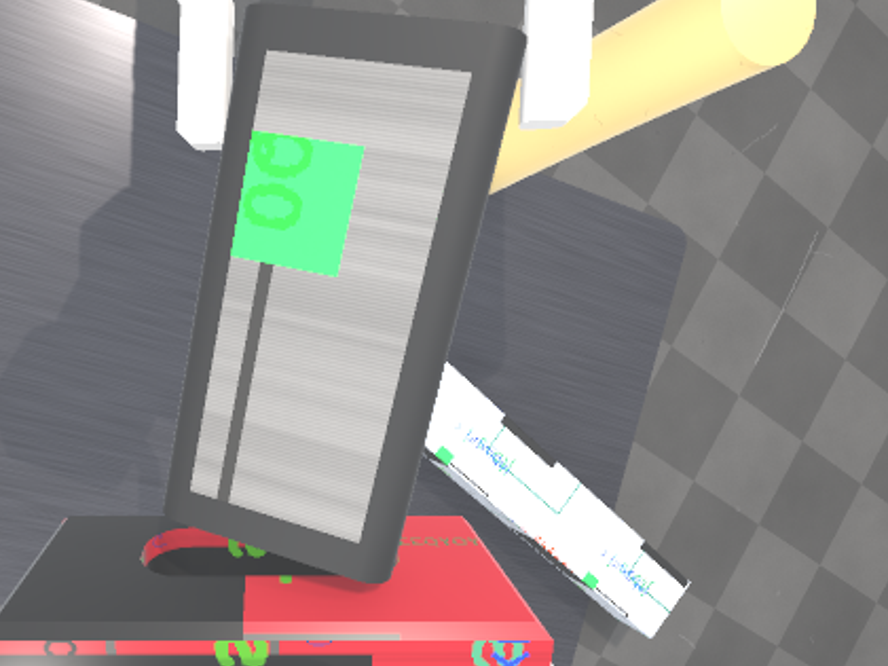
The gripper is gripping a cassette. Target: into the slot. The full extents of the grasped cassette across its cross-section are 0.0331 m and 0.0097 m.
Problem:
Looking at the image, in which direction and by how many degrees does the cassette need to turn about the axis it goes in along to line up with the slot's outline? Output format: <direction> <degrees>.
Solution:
counterclockwise 17
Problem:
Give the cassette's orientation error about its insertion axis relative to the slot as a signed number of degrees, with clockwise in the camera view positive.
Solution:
17°
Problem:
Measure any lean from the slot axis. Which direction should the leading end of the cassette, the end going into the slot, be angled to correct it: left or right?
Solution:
right
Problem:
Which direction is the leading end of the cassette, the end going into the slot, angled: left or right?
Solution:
left
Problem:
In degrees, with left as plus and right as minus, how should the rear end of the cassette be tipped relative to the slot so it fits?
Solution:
+11°
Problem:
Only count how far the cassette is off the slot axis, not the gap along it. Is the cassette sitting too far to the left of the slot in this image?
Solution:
No
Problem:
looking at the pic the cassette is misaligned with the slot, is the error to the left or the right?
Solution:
to the right
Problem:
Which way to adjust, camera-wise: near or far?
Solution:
Far.
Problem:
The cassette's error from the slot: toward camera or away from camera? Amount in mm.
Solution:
Toward camera, 6.4 mm.
